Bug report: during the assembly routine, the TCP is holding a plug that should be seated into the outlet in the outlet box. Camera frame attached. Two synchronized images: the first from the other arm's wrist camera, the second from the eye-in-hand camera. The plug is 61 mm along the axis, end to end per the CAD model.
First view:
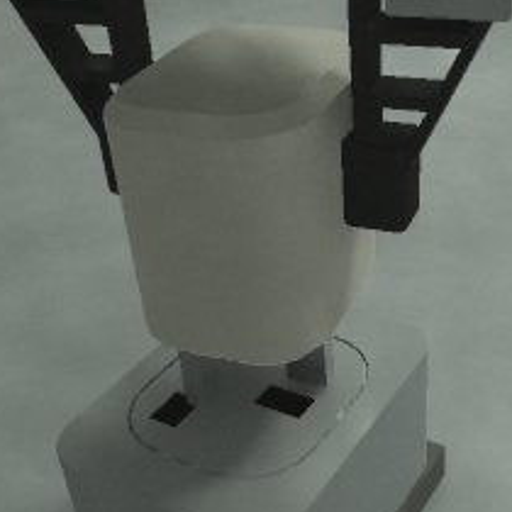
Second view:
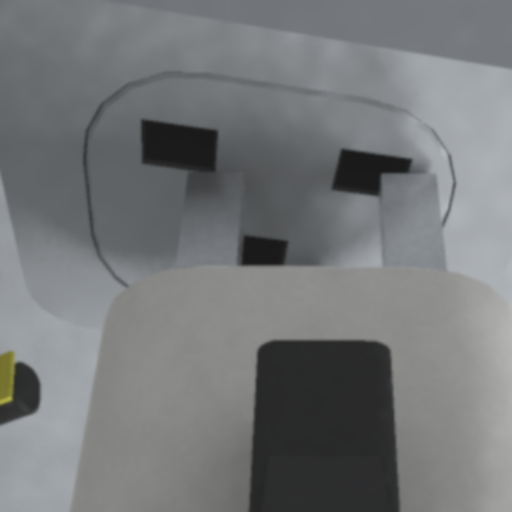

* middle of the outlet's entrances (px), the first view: [251, 389]
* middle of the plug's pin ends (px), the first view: [275, 371]
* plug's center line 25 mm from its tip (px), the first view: [262, 261]
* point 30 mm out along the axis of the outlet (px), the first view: [233, 254]
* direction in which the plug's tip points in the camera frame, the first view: [0.06, 0.83, 0.55]
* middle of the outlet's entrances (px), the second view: [267, 223]
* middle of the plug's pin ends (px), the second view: [312, 243]
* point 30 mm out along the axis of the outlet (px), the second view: [257, 428]
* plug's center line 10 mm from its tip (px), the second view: [311, 304]
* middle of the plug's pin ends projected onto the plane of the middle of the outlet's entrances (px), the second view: [312, 239]
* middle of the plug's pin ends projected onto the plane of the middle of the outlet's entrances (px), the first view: [275, 374]
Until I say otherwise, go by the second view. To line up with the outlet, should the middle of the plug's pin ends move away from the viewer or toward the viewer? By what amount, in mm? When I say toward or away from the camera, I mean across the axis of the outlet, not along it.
2.4 mm toward
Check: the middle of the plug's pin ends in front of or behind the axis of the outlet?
behind
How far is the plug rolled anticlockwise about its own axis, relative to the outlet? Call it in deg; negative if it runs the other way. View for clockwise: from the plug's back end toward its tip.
9
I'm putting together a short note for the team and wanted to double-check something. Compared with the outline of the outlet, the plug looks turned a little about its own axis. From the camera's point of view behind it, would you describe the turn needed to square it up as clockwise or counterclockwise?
Clockwise
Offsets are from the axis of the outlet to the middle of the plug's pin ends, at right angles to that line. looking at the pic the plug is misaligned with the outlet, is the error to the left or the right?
to the right
